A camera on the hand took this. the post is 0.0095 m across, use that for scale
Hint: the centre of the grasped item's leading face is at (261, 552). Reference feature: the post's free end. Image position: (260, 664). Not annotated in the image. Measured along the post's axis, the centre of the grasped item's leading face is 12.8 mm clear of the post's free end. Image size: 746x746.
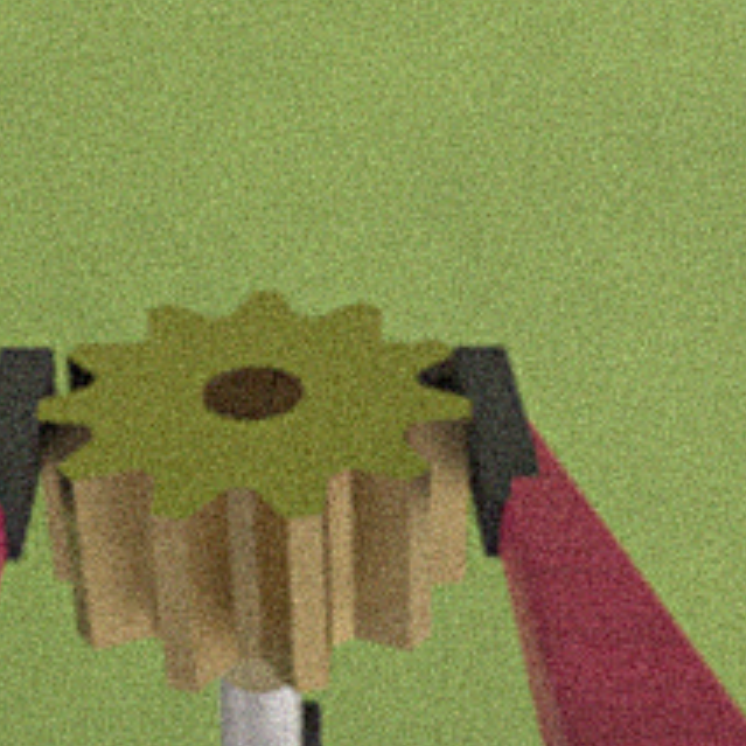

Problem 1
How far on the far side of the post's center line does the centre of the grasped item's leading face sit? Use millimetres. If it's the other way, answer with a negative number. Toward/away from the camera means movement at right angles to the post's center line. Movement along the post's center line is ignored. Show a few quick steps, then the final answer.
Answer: Leading end at (261, 552), post at (260, 664)
Gap along the axis ≈ 12.8 mm
Pushed straight on, it lands at (261, 641)
Its miss has a component of 23.3 px to the far side
Scale that way ≈ 5.88 px/mm
Offset = 23.3 / 5.88 = 4.0 mm
So: 4.0

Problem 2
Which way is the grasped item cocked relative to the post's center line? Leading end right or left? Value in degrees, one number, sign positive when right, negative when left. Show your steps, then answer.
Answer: Leading end at (261, 552)
20 mm back along its center line: (253, 402)
If it were straight, that would be at (261, 401)
The difference has a component of 8.5 px left
At about 9.38 px/mm, that's 8.5 / 9.38 = 0.9 mm
Its tail end leans asin(0.9 / 20) = 3° that way, so its leading end points right
So: 3

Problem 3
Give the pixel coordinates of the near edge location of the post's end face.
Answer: (260, 693)

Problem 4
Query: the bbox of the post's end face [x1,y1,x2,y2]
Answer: [219, 636, 301, 693]

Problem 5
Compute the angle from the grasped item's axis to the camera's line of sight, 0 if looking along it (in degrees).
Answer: 52°

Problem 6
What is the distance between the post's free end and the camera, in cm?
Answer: 17.7 cm

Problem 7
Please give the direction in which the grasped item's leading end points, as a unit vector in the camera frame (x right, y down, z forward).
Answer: [0.03, 0.89, 0.46]

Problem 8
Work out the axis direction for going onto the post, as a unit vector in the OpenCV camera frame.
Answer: [-0.01, 0.89, 0.46]
